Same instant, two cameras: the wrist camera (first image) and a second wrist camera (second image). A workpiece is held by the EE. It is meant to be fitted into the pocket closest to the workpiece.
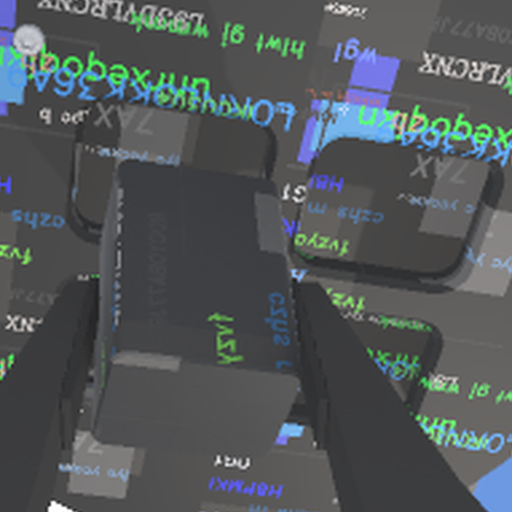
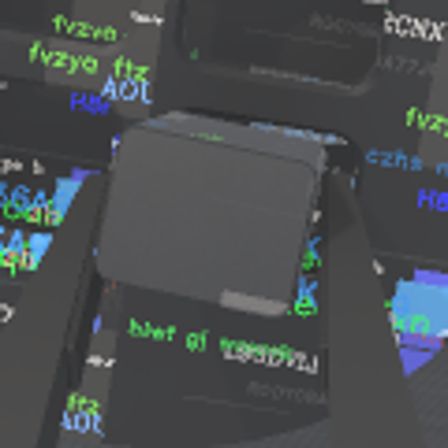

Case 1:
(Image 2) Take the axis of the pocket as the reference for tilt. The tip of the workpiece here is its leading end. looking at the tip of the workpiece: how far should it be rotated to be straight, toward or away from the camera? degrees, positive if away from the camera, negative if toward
-14°
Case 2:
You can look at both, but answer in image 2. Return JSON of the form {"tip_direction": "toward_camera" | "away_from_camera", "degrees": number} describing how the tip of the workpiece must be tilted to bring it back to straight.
{"tip_direction": "toward_camera", "degrees": 14}
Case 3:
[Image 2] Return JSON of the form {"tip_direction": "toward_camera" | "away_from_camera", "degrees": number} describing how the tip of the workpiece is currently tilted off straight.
{"tip_direction": "away_from_camera", "degrees": 14}
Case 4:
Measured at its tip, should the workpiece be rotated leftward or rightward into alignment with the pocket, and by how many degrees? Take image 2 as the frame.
Leftward, 4°
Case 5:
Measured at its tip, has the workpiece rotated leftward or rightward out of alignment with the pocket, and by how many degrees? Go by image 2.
Rightward, 4°
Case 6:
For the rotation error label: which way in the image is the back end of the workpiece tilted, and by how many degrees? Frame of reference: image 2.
Left, 4°
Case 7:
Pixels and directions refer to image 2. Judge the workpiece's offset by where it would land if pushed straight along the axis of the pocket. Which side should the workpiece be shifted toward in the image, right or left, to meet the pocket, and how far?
Right, 3.5 mm
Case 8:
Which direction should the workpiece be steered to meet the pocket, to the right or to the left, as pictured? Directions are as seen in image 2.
It should be steered to the right.
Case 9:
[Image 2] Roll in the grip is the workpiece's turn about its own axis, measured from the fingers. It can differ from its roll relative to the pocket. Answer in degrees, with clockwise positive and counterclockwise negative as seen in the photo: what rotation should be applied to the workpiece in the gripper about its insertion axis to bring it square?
-12°
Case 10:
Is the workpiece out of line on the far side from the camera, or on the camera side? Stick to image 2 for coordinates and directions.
On the camera side, 2.8 mm.
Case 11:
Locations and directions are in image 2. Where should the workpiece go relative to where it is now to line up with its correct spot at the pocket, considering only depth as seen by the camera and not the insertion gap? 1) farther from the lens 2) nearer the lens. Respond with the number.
1
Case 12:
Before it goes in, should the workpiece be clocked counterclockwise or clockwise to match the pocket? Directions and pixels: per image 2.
counterclockwise
